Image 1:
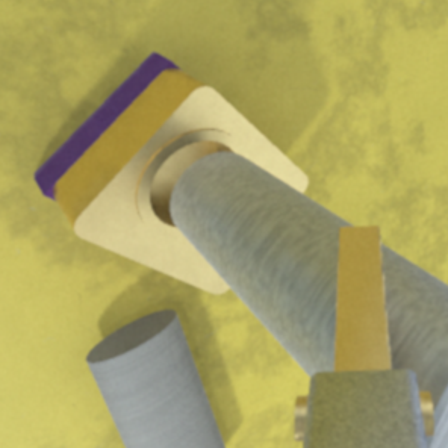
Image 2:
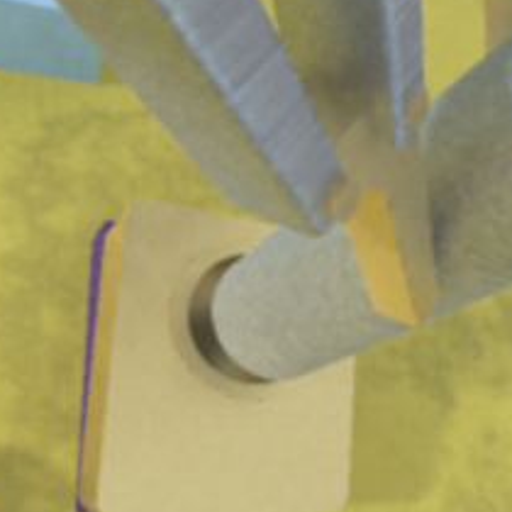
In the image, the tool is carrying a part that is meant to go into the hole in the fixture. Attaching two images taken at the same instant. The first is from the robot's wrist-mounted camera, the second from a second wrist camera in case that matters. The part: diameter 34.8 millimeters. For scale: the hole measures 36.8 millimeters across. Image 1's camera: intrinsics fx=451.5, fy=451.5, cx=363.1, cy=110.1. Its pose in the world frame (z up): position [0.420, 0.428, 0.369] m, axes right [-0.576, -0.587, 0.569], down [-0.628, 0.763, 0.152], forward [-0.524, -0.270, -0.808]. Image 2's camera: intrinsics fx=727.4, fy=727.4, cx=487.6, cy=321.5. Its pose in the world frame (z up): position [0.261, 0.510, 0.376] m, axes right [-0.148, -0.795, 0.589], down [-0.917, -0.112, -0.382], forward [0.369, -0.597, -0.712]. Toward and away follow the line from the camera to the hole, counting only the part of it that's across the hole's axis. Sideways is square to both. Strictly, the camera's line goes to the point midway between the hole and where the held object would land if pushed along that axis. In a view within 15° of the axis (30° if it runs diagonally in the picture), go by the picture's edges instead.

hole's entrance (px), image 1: (198, 184)
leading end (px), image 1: (217, 196)
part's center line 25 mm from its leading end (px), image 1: (249, 222)
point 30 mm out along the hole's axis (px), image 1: (238, 220)
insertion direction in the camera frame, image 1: [-0.70, -0.31, 0.64]
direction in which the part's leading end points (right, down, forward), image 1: [-0.66, -0.22, 0.72]
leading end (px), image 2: (278, 315)
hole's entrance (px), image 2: (256, 318)
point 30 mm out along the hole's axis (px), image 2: (300, 302)
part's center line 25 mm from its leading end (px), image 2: (321, 290)
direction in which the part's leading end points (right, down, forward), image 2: [-0.62, 0.24, 0.74]
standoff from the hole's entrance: 1.23 cm
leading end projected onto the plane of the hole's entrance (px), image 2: (261, 321)
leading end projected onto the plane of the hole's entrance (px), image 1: (202, 182)

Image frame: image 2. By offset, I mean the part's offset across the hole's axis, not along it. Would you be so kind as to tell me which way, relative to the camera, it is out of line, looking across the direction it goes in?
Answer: Away from the camera

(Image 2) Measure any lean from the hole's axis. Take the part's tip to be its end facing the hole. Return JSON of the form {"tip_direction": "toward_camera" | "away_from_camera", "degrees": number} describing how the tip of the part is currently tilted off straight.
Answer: {"tip_direction": "toward_camera", "degrees": 4}

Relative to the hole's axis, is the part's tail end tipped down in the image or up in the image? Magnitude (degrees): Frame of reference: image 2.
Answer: 6 degrees up

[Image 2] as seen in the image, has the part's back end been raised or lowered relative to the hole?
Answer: it's been raised.

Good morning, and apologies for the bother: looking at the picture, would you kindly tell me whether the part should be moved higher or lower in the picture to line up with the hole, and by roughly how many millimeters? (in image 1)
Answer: Lower, by 1.5 mm

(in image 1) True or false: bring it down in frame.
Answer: True
